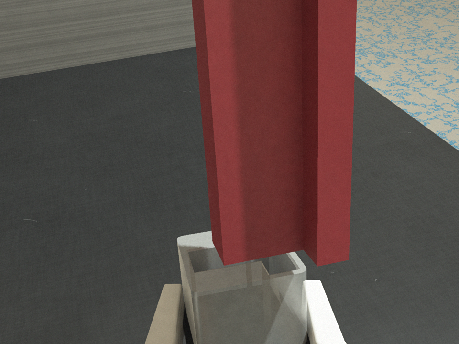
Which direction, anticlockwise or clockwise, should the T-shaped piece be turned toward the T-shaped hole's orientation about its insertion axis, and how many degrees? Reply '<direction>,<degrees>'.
clockwise,2
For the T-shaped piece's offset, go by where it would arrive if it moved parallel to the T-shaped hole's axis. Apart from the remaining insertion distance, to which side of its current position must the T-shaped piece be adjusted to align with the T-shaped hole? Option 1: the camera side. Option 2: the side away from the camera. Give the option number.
2
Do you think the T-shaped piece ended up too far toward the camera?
Yes
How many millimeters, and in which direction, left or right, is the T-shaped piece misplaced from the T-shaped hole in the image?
8 mm, right
